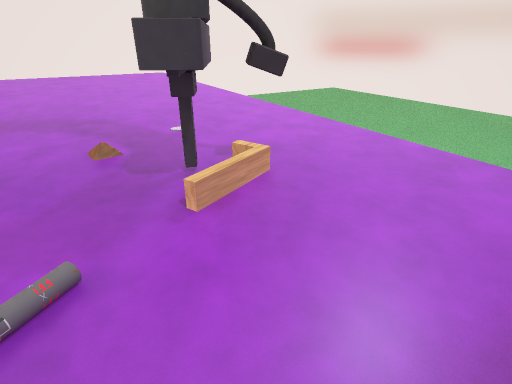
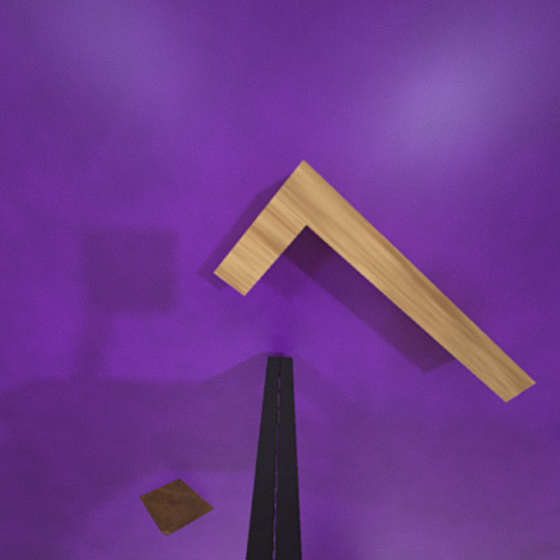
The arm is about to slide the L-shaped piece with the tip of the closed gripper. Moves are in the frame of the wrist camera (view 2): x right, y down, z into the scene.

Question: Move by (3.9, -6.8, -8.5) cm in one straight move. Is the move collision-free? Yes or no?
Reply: Yes

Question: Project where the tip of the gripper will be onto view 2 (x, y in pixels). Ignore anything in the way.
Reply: (481, 172)

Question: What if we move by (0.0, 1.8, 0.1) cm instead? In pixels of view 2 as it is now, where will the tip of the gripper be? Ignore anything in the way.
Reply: (279, 399)

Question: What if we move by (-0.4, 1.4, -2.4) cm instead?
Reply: (271, 418)
